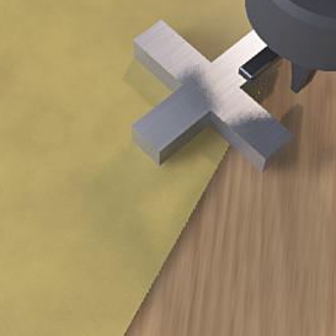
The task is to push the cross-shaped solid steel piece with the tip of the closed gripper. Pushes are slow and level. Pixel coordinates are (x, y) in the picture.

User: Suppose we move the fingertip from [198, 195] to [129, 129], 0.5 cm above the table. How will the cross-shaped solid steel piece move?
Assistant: It slides, and turns clockwise by about 25° (seen from above).
